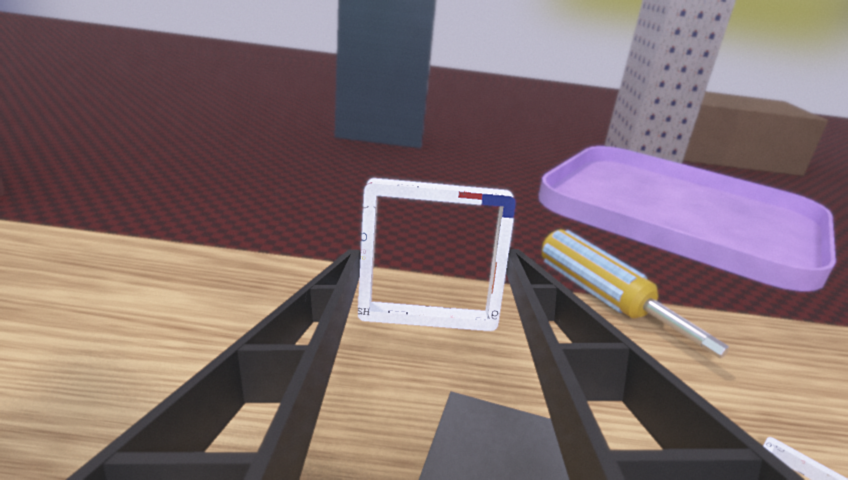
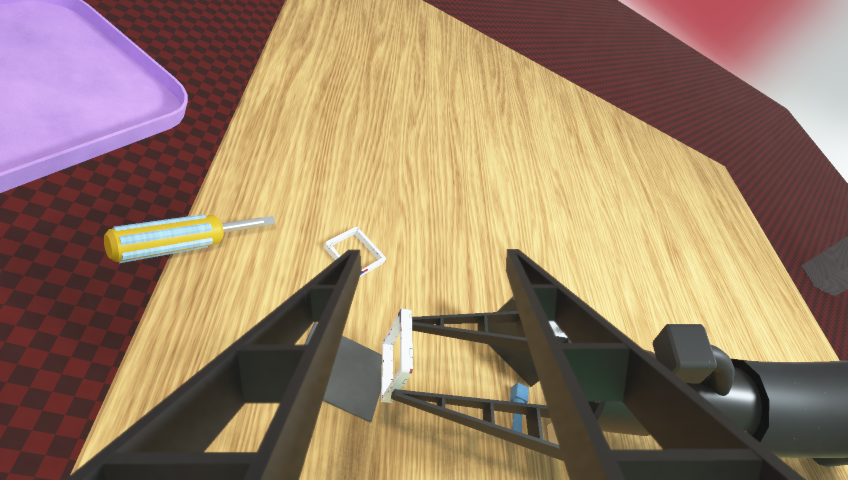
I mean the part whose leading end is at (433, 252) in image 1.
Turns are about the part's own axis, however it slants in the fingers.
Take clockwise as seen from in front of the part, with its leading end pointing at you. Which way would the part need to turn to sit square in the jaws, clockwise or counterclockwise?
clockwise
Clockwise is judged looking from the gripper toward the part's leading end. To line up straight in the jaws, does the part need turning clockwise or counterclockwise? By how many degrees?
counterclockwise, 5°
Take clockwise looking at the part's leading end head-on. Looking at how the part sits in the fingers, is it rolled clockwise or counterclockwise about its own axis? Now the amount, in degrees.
counterclockwise, 5°
